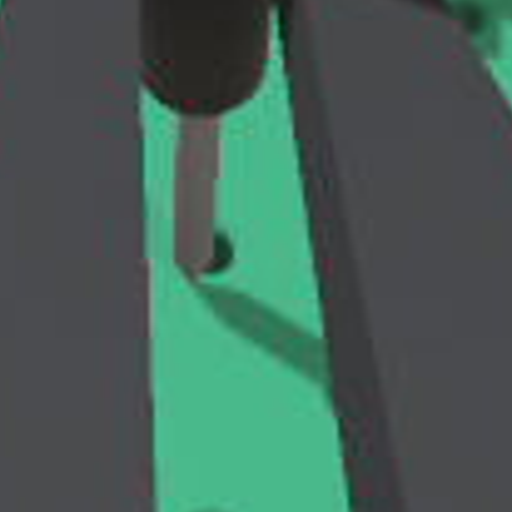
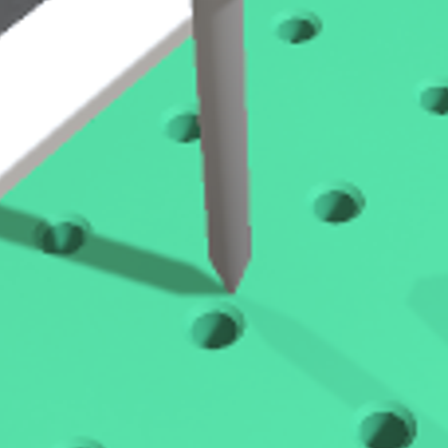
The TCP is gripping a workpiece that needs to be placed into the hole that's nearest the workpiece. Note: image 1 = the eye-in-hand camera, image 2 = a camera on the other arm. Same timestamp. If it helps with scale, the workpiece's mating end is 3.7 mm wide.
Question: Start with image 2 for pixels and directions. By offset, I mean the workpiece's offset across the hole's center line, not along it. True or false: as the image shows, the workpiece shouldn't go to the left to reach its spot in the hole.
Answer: False
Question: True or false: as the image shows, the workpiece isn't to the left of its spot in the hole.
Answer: True
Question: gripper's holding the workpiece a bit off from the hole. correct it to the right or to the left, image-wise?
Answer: to the left
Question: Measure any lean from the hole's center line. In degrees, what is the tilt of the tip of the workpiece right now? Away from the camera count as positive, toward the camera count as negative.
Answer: +3°
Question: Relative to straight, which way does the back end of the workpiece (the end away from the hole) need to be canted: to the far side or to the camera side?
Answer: Far side
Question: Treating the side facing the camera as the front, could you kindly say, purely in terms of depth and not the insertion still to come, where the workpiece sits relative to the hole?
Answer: Behind it
